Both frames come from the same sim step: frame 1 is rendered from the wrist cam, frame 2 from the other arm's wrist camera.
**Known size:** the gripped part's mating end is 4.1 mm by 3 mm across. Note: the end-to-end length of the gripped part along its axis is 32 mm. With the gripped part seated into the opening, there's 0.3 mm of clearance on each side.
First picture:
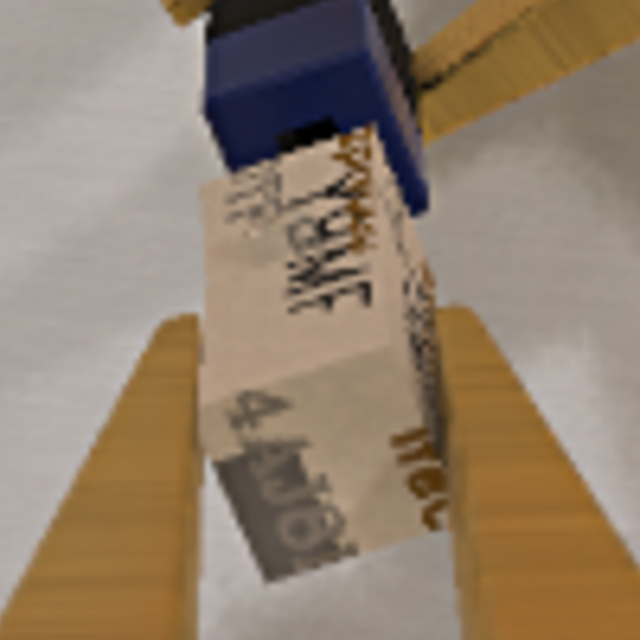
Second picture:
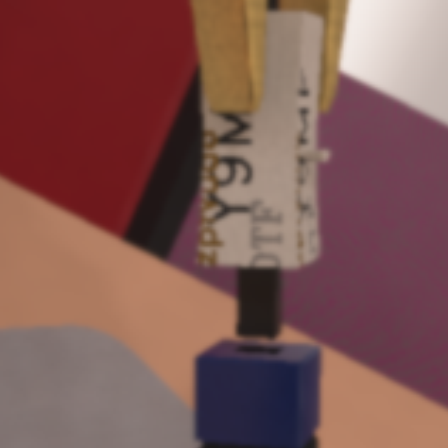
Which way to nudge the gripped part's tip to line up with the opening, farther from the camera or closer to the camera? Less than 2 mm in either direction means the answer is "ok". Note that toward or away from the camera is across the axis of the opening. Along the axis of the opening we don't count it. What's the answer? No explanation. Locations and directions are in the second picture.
ok

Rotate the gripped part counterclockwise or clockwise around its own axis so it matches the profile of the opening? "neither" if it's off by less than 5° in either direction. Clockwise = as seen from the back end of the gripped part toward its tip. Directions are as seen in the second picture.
neither

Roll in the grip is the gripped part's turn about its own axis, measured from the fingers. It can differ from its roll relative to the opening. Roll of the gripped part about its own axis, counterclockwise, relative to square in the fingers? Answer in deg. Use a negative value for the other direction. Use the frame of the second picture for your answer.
19
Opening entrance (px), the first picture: [317, 159]
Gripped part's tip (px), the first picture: [315, 171]
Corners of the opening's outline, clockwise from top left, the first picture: [274, 135], [332, 115], [359, 184], [302, 203]
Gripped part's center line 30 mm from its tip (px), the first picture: [326, 446]
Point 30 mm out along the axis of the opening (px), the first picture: [328, 429]
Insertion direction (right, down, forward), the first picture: [0.00, -0.42, 0.91]
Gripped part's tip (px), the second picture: [258, 336]
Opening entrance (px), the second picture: [259, 349]
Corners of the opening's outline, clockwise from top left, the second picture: [232, 351], [241, 345], [285, 347], [277, 354]
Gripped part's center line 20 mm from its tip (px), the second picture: [261, 139]
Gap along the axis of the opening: 1.4 mm
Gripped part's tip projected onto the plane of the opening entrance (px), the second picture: [258, 349]
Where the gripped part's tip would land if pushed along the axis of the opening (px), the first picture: [315, 161]
